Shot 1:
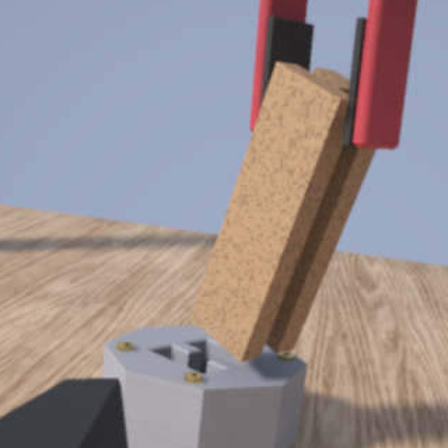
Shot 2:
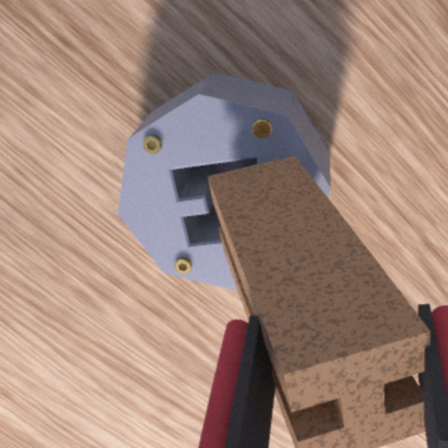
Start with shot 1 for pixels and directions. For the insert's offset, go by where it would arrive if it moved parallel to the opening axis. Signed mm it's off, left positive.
-13 mm

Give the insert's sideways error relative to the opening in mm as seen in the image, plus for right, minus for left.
+13 mm

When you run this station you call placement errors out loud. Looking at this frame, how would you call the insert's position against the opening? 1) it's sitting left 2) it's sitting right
2

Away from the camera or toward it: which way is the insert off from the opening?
toward

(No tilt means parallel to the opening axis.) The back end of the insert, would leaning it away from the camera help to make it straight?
Yes

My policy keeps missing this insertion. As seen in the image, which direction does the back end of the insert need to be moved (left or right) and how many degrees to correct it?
Left, 12 degrees

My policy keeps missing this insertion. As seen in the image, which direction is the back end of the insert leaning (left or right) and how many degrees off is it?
Right, 12 degrees

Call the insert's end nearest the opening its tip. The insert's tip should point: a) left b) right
b
